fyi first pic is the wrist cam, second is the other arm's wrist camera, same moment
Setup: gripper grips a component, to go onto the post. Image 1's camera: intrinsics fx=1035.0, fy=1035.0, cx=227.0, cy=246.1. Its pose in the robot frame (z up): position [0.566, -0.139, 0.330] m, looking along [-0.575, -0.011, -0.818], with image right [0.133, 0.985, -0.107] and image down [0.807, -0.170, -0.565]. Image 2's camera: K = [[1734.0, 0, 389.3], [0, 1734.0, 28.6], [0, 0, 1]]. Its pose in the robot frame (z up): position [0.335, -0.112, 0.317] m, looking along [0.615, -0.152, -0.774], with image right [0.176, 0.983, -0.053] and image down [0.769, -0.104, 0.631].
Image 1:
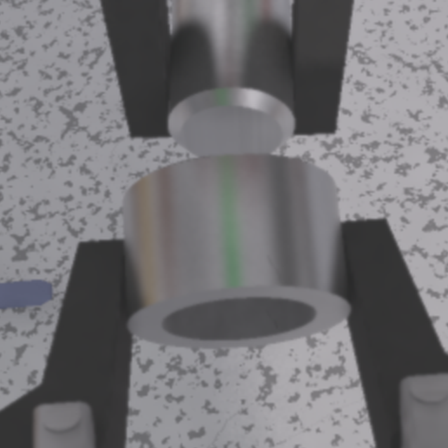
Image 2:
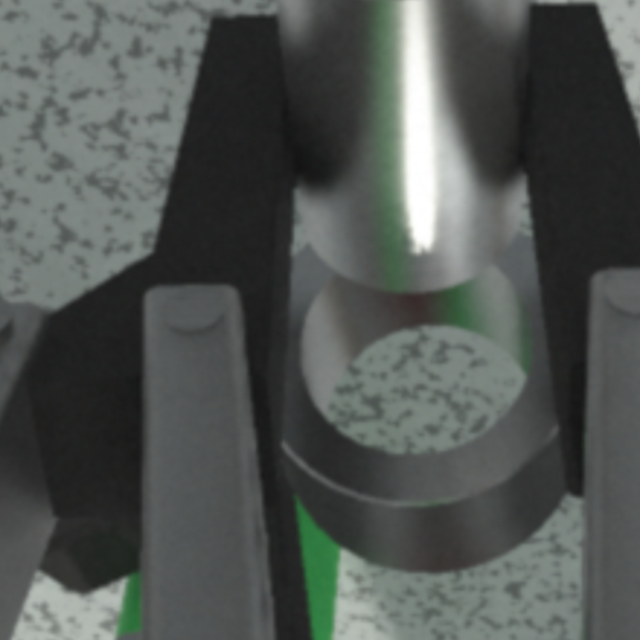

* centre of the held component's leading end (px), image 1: x=229, y=197
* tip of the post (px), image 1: x=231, y=136
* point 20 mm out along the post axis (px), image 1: x=231, y=241
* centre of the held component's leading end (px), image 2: x=415, y=343
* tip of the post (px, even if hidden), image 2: x=411, y=214
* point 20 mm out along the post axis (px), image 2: x=416, y=333
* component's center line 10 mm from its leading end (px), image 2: x=424, y=384
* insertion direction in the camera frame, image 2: [-0.03, -0.70, -0.71]
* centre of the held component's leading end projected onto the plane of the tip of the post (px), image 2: x=412, y=253
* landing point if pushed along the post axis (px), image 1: x=229, y=119
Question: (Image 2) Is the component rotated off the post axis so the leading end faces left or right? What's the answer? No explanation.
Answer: left
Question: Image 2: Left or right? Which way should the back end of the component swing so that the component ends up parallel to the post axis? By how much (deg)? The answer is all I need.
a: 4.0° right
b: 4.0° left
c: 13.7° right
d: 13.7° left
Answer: b
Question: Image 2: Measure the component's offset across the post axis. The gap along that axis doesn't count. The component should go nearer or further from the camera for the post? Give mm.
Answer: Further, 4.7 mm.
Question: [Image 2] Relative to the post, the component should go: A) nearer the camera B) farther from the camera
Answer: B
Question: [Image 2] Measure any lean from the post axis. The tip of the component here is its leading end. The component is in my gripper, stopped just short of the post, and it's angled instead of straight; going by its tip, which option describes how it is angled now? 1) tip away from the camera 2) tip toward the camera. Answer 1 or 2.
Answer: 2
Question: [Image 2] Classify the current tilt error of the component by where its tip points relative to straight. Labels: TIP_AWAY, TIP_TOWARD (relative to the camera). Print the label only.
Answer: TIP_TOWARD
